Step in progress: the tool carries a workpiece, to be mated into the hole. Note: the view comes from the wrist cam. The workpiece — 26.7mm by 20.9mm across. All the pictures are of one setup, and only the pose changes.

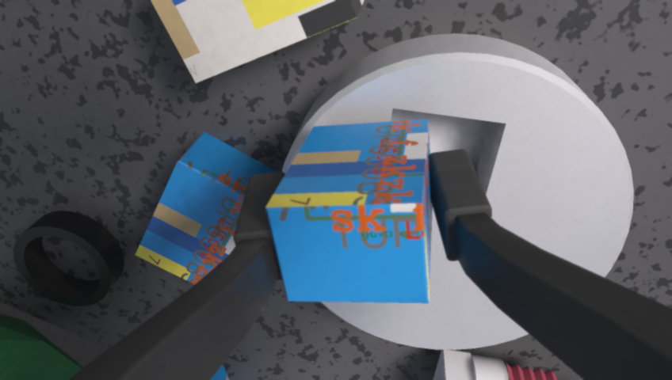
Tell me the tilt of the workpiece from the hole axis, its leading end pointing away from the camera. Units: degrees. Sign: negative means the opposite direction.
1
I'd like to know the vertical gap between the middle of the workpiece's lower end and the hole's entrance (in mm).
8.0

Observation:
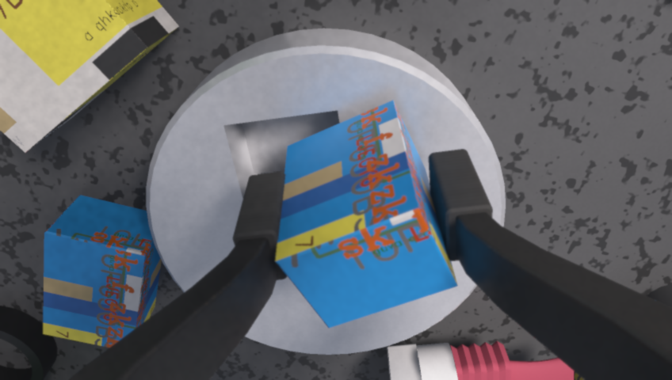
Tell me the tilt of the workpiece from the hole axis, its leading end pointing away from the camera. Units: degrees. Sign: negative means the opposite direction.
-9
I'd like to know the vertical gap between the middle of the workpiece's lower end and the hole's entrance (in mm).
2.2

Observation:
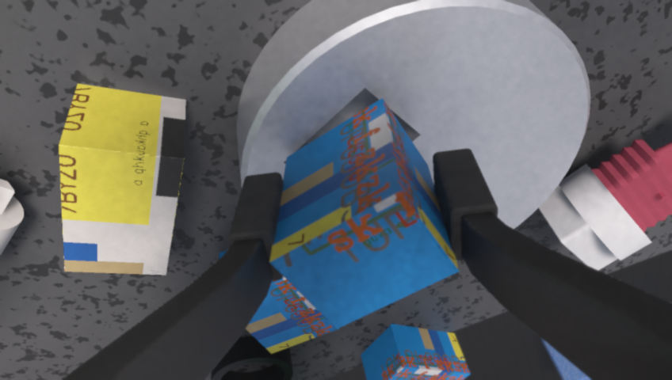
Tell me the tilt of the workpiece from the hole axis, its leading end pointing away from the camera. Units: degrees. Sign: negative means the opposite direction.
14
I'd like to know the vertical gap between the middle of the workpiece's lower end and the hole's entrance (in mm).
4.6

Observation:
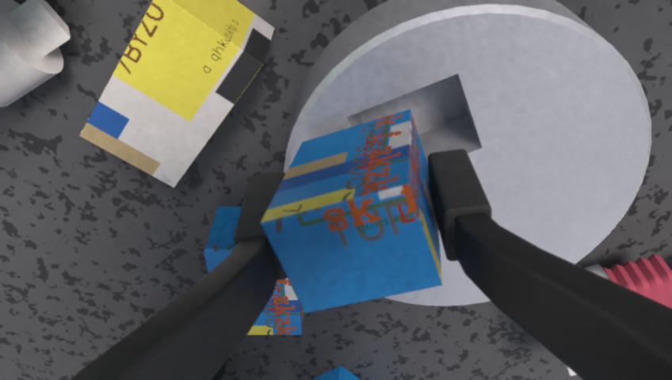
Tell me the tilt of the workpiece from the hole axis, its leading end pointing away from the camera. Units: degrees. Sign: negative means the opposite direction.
10
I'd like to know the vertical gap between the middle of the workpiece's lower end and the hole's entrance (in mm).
5.7

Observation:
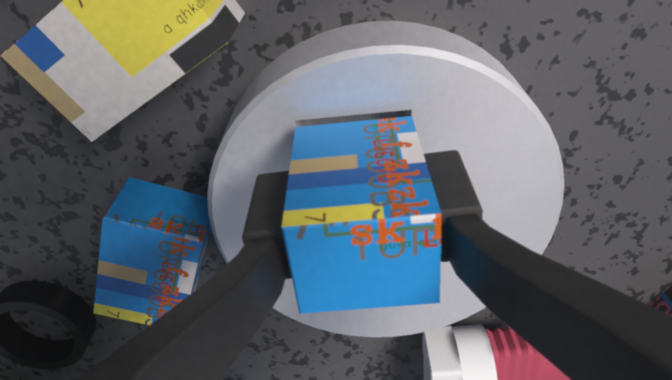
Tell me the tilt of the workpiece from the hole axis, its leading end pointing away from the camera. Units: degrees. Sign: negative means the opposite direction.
0
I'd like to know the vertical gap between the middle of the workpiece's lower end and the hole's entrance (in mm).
3.0

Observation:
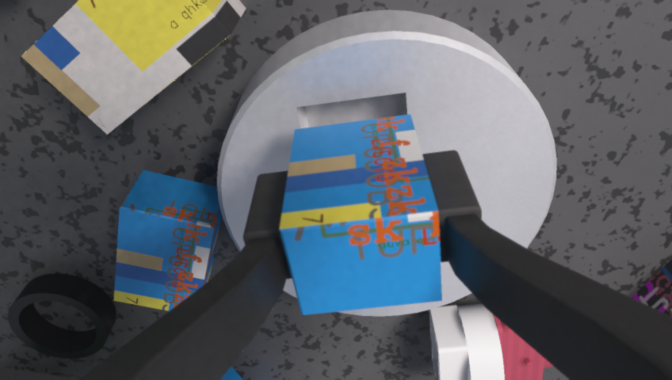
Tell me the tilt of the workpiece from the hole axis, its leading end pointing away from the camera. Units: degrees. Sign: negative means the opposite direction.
0
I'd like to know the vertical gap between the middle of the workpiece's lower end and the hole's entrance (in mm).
11.4

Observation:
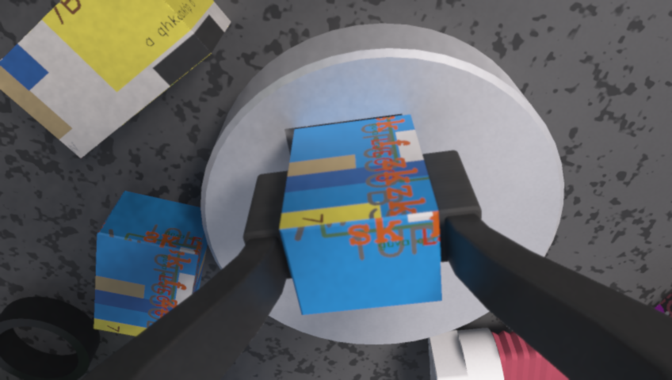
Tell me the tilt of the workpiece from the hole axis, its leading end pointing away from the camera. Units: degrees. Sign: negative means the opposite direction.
0
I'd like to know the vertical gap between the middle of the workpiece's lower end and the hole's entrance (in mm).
0.2

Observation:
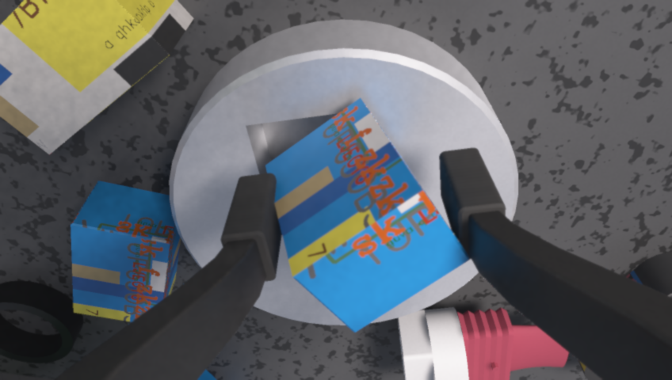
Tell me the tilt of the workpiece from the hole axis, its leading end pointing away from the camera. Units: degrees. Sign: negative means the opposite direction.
3
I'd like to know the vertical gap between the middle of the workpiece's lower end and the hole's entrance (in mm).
5.1
